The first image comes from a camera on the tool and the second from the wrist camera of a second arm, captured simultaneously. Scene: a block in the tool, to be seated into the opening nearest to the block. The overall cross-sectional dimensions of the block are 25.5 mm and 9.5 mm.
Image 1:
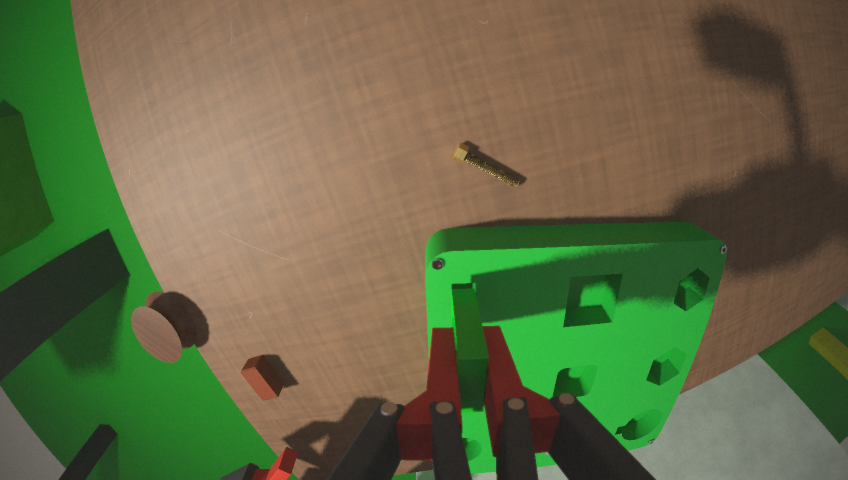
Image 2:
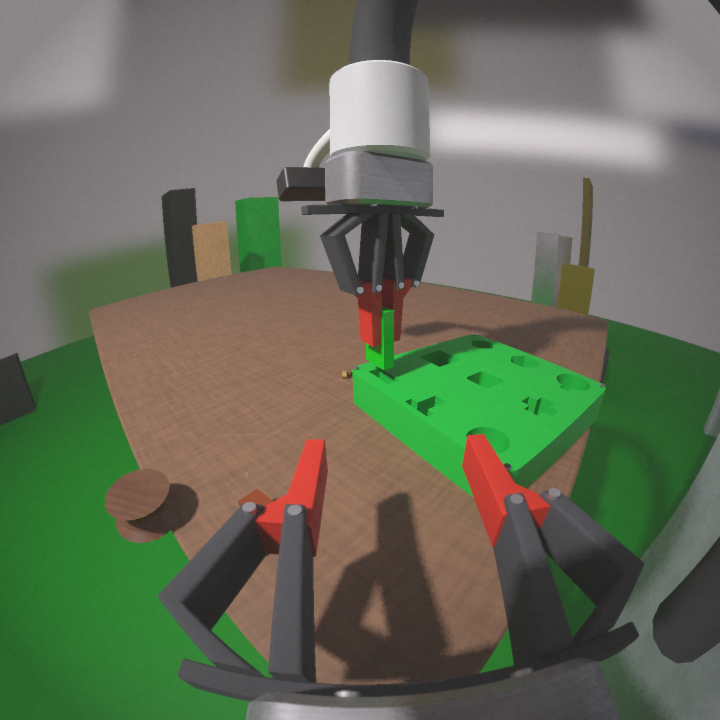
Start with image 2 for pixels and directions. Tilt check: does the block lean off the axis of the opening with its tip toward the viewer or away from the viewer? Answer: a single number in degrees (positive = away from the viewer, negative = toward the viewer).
0
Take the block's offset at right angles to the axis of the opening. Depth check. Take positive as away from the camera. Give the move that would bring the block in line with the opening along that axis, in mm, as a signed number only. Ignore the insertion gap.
-2.0
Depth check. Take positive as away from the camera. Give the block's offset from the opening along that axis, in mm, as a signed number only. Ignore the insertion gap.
+2.0
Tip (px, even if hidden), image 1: [462, 314]
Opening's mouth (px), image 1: [463, 309]
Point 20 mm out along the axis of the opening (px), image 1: [467, 334]
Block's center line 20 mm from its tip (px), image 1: [465, 341]
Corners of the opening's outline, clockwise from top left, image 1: [451, 283], [476, 282], [475, 332], [451, 333]
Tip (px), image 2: [379, 363]
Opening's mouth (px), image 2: [383, 375]
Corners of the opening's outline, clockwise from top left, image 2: [368, 371], [379, 368], [399, 380], [387, 383]
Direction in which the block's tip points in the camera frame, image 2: [0.03, 0.92, 0.39]
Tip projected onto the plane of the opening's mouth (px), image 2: [379, 374]
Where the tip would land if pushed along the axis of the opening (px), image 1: [460, 302]
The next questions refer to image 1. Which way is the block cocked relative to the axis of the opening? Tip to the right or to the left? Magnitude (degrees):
0 degrees
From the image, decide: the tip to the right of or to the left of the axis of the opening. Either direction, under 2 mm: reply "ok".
ok
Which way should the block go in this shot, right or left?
It should go right.
